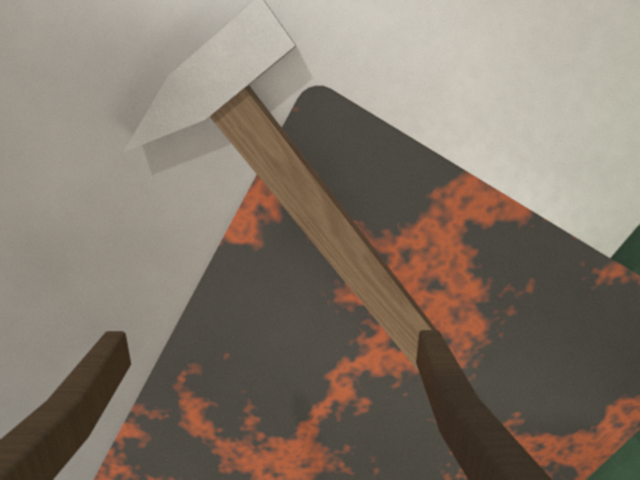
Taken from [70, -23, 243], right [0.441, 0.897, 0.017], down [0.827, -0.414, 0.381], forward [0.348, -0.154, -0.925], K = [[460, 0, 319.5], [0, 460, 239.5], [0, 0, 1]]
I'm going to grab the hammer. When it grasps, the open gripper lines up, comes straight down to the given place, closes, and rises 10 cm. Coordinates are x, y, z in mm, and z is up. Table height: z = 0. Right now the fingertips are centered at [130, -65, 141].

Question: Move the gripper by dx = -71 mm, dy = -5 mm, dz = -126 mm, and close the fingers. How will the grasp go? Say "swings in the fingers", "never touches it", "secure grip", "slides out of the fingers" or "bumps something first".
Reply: secure grip

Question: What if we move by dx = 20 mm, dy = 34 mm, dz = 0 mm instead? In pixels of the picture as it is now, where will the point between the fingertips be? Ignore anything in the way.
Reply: [420, 355]

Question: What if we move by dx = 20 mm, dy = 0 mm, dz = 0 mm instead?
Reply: [307, 401]

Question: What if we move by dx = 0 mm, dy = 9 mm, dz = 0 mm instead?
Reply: [303, 335]

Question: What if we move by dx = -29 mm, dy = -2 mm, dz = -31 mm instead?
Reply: [231, 220]

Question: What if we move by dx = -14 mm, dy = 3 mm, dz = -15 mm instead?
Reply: [262, 275]

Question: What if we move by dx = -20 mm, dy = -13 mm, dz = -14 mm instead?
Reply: [200, 282]

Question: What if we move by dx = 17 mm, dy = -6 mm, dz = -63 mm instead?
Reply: [292, 291]
